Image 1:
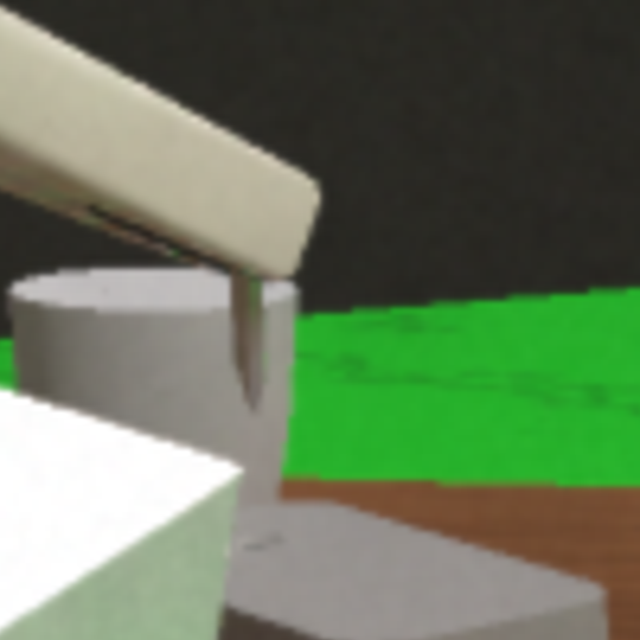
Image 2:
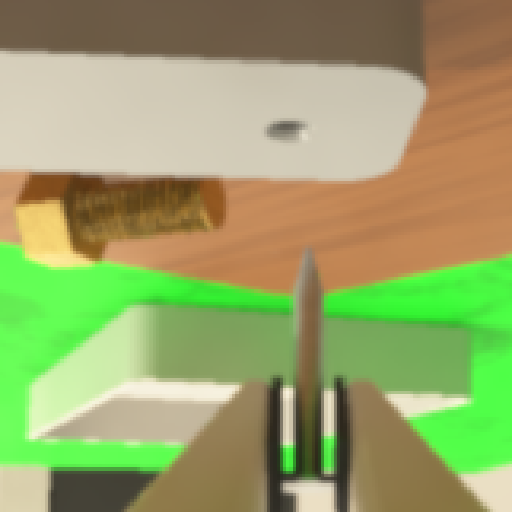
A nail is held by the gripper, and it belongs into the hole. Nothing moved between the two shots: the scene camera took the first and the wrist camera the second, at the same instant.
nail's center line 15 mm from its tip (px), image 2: (308, 370)
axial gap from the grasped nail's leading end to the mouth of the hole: 14.0 mm
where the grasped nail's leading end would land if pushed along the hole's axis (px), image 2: (308, 139)
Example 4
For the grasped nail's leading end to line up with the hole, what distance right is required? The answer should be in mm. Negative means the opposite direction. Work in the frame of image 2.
-2.2
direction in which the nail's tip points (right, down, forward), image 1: [0.09, 0.98, 0.19]
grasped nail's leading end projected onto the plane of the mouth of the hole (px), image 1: (263, 532)
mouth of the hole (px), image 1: (257, 540)
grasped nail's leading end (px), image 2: (308, 247)
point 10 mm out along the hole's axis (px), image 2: (289, 208)
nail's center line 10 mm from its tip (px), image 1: (248, 329)
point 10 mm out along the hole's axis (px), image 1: (251, 454)
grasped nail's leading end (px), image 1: (255, 414)
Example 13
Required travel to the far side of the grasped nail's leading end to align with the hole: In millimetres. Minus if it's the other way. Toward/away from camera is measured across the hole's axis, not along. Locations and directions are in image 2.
-2.5
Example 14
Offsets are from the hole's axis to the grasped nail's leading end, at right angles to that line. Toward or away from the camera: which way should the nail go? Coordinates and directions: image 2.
Toward the camera
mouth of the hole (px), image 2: (290, 131)
